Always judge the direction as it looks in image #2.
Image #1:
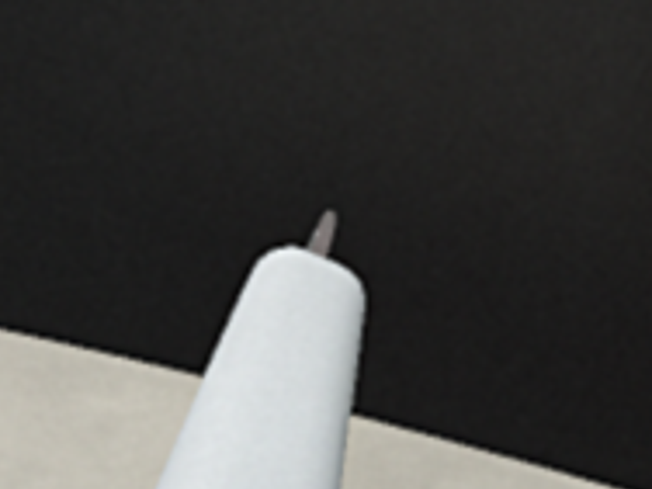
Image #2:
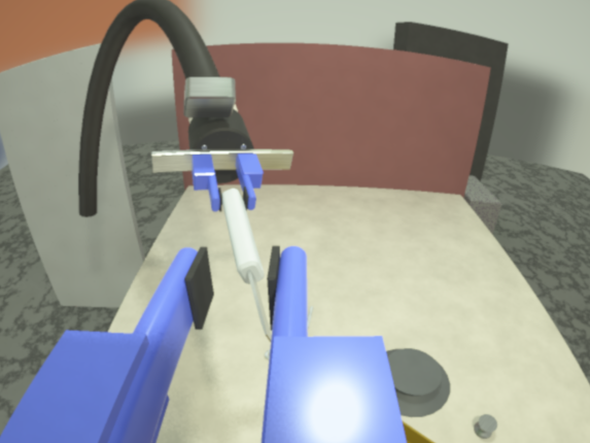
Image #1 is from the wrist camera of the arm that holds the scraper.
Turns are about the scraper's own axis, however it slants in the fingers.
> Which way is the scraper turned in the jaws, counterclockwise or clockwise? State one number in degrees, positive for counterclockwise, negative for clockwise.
+25.8

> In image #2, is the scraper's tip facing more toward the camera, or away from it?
toward

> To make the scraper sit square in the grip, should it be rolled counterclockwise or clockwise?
clockwise

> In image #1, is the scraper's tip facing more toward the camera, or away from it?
away
